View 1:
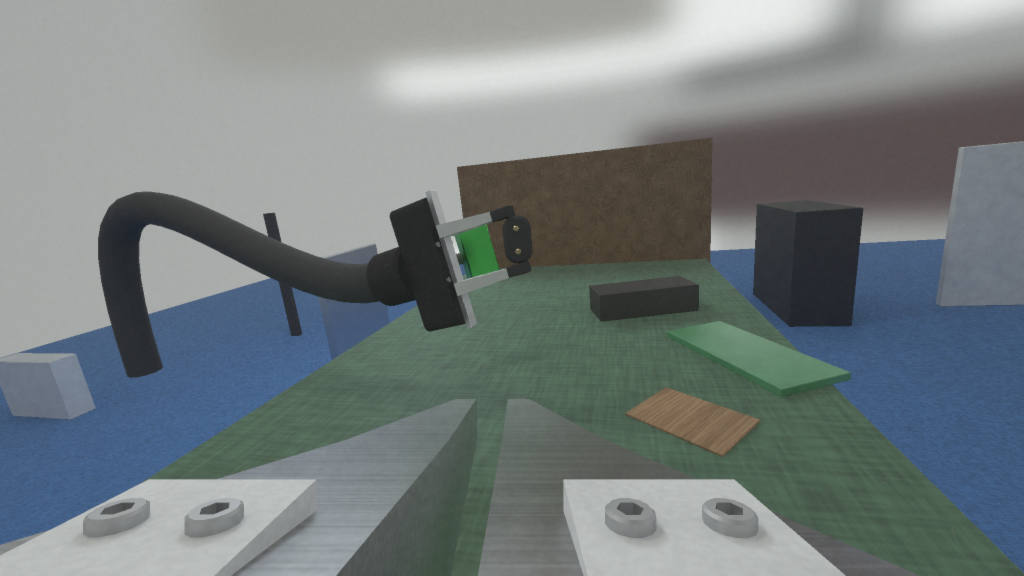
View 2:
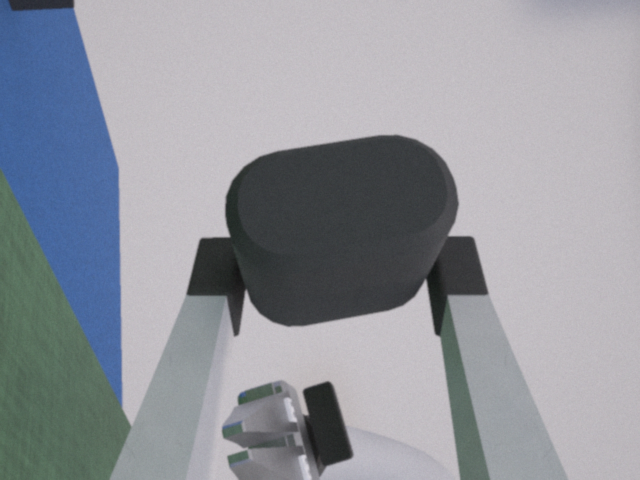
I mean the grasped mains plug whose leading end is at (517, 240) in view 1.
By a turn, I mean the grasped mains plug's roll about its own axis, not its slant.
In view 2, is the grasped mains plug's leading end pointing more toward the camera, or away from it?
Away

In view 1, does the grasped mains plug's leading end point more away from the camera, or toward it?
Toward

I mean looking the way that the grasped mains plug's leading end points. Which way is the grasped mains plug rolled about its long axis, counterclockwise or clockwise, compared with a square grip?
Counterclockwise
